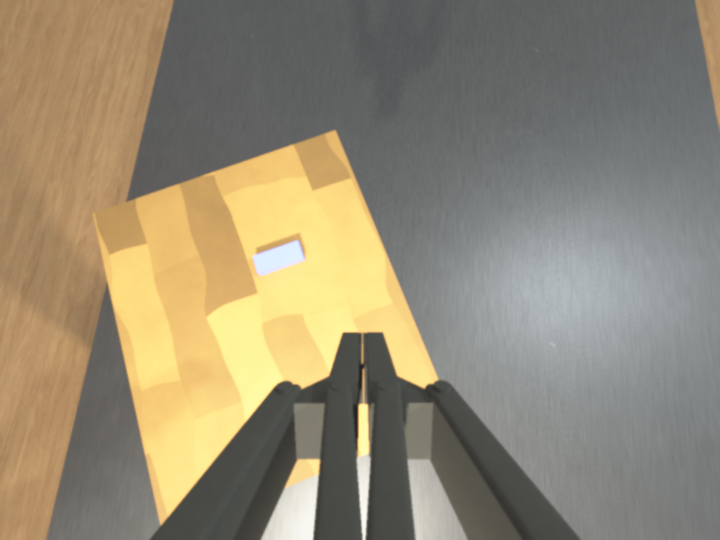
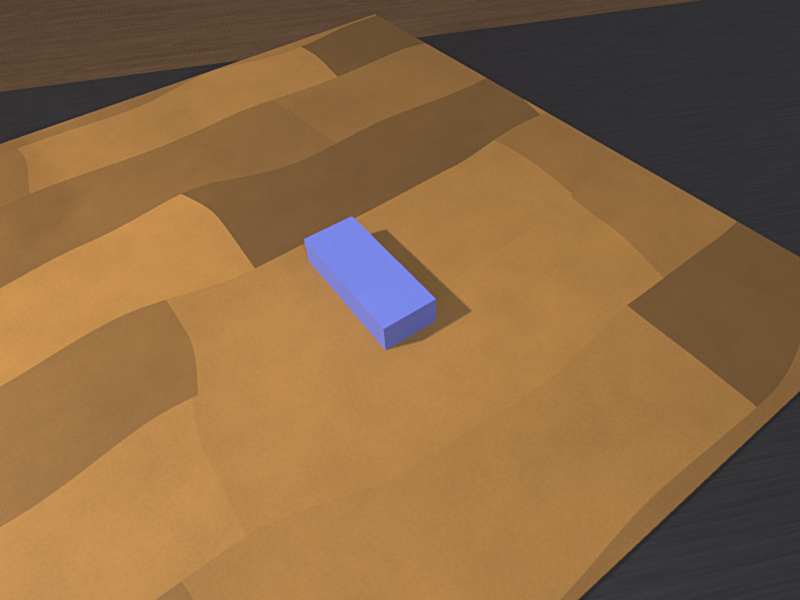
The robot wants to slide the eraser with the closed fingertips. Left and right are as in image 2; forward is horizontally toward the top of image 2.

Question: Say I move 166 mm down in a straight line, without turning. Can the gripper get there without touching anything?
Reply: Yes
